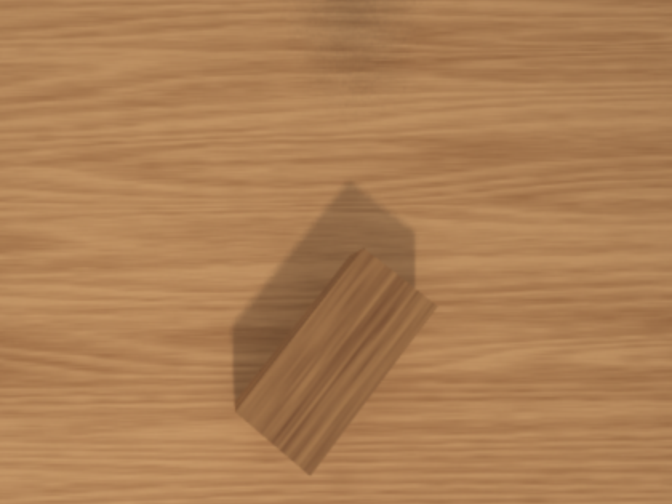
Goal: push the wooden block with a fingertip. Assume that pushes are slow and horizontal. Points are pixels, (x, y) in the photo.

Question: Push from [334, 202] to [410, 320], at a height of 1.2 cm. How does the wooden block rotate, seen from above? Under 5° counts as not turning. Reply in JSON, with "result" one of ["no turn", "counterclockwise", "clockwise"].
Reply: {"result": "clockwise"}
